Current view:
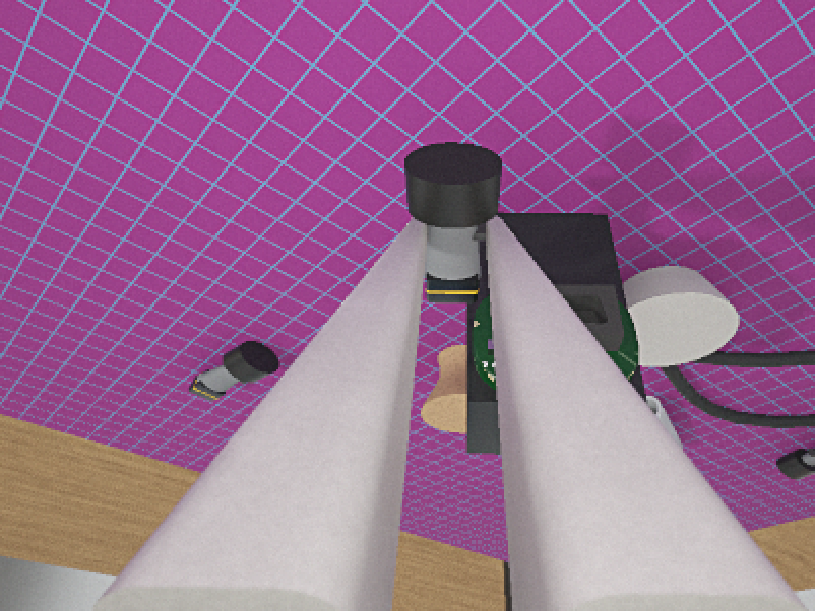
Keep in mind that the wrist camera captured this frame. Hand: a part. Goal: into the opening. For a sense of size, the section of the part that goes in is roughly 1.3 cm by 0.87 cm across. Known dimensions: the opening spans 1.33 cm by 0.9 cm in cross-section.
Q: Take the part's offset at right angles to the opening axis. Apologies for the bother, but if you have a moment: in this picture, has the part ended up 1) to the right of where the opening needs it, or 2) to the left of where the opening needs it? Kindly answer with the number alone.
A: 2
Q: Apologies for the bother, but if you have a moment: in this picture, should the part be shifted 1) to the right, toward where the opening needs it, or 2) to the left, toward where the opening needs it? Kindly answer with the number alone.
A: 1
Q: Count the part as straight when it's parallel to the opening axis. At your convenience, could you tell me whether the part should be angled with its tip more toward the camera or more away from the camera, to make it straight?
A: Toward
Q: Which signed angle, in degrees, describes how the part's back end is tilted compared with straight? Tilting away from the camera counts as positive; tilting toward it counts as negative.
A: -2°
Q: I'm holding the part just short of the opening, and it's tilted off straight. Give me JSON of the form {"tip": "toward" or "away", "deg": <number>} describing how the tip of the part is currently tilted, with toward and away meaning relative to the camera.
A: {"tip": "away", "deg": 2}
